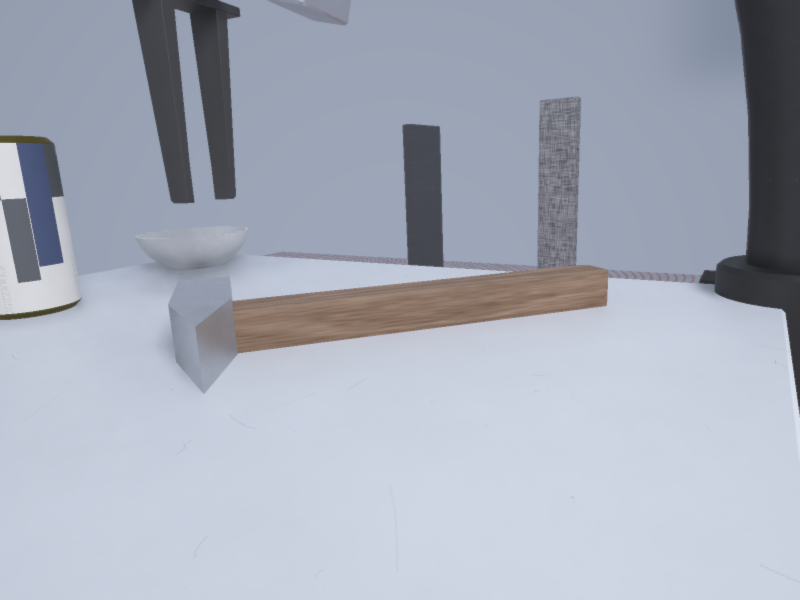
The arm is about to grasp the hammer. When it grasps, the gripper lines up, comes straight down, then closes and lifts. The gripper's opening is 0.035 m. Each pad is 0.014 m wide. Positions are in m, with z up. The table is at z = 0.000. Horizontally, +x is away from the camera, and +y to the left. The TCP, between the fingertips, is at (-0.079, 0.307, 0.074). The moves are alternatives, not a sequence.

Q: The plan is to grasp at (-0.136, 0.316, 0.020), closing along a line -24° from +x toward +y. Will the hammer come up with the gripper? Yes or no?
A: No

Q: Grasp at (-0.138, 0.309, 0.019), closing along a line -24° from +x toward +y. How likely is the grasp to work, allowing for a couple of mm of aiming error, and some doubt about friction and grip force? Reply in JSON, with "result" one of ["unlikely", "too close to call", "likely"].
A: {"result": "unlikely"}

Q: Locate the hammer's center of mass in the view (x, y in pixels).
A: (233, 318)

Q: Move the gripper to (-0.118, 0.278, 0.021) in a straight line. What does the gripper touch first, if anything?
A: The hammer

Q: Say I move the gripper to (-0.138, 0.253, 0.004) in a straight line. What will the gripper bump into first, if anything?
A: The hammer

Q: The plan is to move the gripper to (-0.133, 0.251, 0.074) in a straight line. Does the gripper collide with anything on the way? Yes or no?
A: No

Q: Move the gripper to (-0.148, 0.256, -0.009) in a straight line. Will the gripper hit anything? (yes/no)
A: yes
